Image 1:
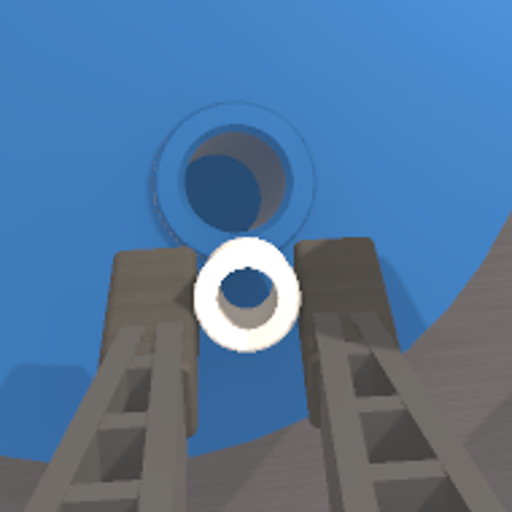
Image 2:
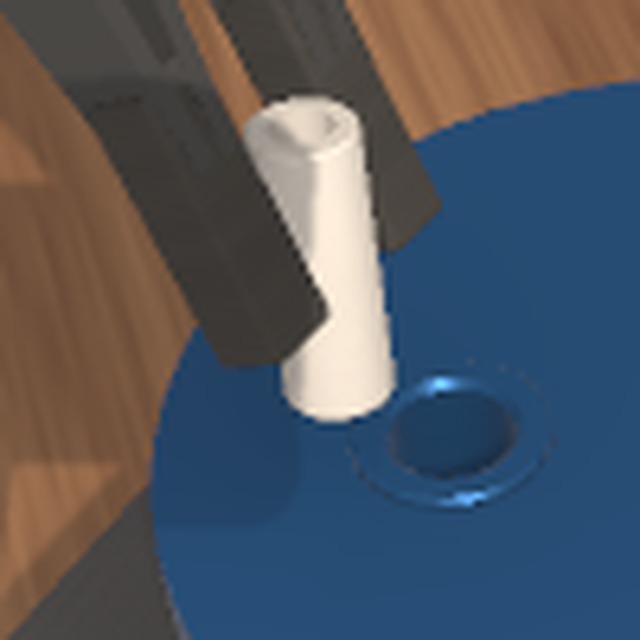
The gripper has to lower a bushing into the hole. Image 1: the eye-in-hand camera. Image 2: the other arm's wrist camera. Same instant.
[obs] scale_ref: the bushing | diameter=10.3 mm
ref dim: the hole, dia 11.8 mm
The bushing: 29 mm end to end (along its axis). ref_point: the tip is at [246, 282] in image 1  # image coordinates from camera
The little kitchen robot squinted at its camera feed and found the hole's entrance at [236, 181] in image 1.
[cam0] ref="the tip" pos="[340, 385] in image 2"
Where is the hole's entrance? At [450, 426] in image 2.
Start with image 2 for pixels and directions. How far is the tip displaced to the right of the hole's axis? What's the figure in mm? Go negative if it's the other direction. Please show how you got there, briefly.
Tip at [340, 385], hole at [450, 426]
Gap along the axis ≈ 0.8 mm
Pushed straight in, it lands at [341, 391]
Its miss has a component of 103.3 px to the left
Scale that way ≈ 10.72 px/mm
Offset = 103.3 / 10.72 = 9.6 mm
So: -9.6
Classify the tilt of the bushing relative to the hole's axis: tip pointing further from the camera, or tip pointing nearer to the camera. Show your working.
Tip at [340, 385]
20 mm back along its center line: [313, 208]
If it were straight, that would be at [313, 226]
The difference has a component of 18.7 px further from the camera
At about 7.29 px/mm, that's 18.7 / 7.29 = 2.6 mm
Its back end leans asin(2.6 / 20) = 7° that way, so its tip points nearer to the camera
So: Nearer
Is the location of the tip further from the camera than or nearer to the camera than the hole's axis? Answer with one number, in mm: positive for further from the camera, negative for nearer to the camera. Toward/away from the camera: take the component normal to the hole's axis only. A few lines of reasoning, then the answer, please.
Tip at [340, 385], hole at [450, 426]
Gap along the axis ≈ 0.8 mm
Pushed straight in, it lands at [341, 391]
Its miss has a component of 49.8 px further from the camera
Scale that way ≈ 7.45 px/mm
Offset = 49.8 / 7.45 = 6.7 mm
So: 6.7
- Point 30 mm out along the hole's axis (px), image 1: [266, 154]
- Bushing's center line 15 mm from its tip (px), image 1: [246, 290]
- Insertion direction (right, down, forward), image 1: [-0.18, 0.15, 0.97]
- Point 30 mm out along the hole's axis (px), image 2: [420, 181]
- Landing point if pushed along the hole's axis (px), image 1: [245, 282]
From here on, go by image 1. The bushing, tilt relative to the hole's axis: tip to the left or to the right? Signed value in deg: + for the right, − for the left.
6
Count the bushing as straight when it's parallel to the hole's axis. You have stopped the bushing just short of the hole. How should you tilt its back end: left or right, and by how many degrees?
Right, 6°
